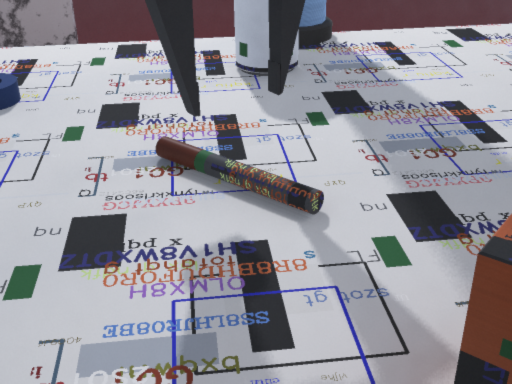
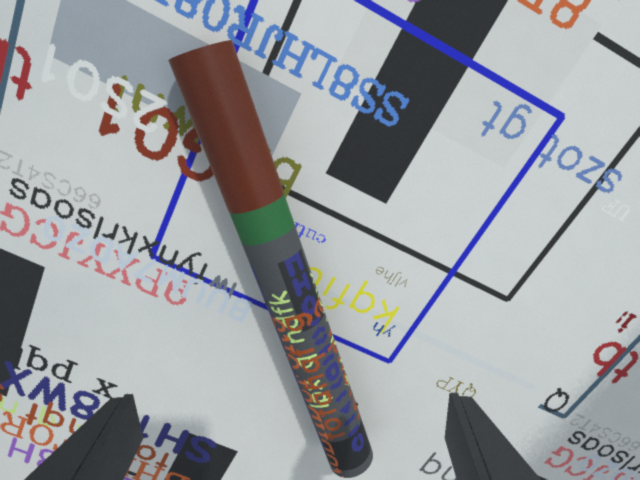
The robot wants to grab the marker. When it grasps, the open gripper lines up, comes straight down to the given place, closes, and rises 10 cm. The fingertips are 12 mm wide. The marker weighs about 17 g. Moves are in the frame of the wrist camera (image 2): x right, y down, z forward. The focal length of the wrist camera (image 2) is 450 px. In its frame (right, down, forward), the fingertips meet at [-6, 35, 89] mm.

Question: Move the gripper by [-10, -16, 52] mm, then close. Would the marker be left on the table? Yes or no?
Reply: No

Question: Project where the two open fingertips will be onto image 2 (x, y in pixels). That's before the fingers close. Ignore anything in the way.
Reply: [173, 299] and [367, 297]

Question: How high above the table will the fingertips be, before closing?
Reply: 4 mm

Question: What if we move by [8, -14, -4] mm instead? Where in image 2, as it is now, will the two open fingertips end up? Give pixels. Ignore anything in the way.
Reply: [171, 350] and [492, 348]

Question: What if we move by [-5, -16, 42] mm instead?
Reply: [180, 305] and [388, 303]

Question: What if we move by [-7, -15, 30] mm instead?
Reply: [156, 316] and [386, 314]
